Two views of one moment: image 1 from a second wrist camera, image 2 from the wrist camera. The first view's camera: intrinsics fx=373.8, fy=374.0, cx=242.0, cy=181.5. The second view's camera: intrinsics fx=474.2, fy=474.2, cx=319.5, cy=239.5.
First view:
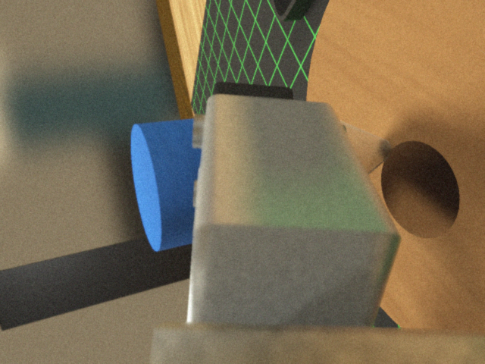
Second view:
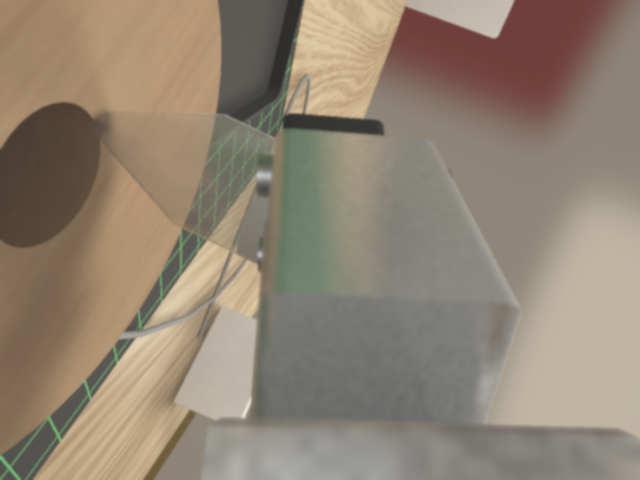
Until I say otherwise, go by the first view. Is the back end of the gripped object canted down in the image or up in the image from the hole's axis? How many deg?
1 degree up
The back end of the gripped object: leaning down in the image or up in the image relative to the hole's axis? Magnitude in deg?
1 degree up
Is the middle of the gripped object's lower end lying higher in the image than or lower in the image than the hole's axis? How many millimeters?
13 mm higher
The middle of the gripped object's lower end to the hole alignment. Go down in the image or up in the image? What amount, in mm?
13 mm down
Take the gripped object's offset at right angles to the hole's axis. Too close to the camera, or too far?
Too far.
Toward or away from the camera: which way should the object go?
Toward the camera
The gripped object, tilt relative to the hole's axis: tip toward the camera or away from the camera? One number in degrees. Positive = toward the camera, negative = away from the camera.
-5
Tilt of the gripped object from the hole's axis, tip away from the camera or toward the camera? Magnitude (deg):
5 degrees away
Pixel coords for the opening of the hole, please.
[415, 189]
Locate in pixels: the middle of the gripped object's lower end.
[384, 149]
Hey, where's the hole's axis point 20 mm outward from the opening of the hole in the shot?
[353, 205]
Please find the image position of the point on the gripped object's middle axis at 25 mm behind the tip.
[312, 160]
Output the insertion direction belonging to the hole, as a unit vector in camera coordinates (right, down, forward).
[0.93, -0.19, 0.33]
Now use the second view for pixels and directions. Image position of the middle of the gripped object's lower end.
[105, 124]
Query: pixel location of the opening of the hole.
[51, 176]
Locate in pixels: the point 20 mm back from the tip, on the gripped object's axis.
[199, 169]
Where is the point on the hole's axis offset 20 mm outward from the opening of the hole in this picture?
[155, 219]
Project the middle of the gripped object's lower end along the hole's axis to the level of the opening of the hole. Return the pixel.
[103, 123]
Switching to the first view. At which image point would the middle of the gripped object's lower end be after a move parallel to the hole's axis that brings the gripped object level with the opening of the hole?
[385, 148]
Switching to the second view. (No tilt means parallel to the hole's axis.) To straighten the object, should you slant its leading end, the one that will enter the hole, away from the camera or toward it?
away
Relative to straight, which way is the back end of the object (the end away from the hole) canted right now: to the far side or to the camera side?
Far side
